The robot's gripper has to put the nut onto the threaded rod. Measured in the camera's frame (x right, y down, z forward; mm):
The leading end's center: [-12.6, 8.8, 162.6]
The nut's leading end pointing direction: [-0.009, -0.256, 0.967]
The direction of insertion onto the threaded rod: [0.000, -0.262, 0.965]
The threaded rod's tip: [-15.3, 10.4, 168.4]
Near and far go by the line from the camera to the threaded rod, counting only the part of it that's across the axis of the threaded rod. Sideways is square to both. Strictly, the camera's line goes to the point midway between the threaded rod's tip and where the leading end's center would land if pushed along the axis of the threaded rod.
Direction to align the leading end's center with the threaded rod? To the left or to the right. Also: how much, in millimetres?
left, 1.8 mm
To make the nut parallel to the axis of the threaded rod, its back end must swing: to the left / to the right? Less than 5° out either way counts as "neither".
neither
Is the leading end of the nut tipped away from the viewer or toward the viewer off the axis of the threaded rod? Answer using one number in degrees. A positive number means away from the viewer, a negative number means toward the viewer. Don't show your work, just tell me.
0
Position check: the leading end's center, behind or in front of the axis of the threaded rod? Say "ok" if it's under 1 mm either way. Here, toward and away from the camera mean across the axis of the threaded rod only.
in front
